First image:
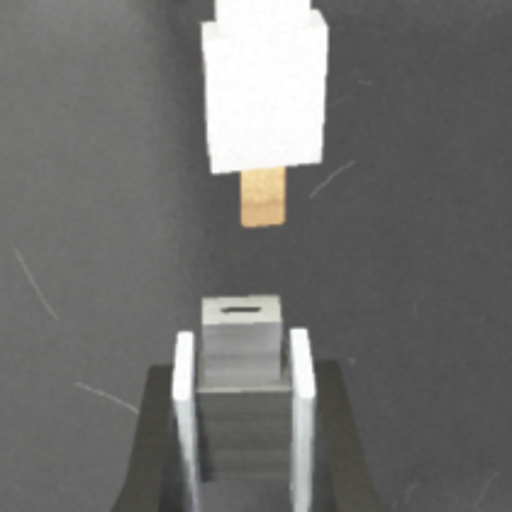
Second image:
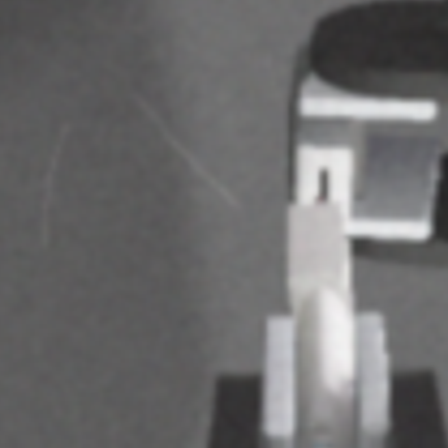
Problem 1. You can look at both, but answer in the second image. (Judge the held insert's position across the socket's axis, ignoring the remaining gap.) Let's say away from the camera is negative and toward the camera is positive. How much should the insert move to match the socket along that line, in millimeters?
-2.7 mm
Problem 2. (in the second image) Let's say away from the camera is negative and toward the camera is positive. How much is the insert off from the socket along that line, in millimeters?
+2.7 mm
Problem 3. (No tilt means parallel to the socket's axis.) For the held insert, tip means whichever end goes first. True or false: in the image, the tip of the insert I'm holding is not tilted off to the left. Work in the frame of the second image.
False
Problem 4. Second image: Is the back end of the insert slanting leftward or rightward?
It slants rightward.
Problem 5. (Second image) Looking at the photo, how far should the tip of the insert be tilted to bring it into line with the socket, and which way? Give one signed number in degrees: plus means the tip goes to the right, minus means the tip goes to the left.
3.1°
